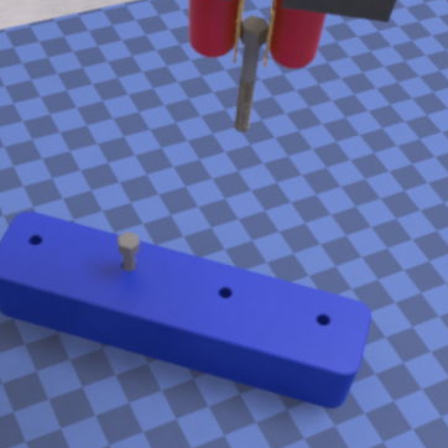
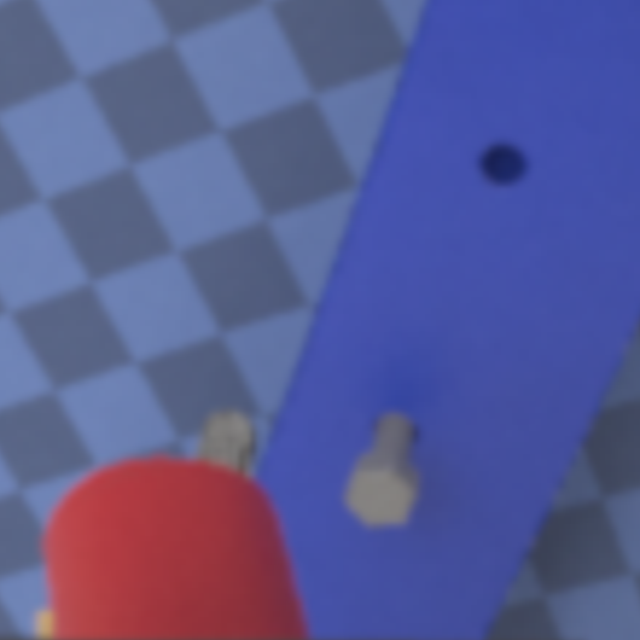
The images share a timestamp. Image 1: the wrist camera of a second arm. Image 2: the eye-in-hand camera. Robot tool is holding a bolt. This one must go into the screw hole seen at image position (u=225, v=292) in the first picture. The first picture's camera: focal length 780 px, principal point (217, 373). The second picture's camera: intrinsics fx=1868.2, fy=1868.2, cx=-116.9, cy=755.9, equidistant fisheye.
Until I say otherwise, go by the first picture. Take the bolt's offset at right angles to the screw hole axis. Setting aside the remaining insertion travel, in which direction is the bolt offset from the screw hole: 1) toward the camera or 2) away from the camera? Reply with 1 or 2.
2

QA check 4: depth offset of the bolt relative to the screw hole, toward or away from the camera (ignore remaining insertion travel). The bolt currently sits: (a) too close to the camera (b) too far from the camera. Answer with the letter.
b

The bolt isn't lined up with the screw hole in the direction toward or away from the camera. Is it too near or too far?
Too far

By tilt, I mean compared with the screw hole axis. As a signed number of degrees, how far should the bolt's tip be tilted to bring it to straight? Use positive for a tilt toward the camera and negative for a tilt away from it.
+3°
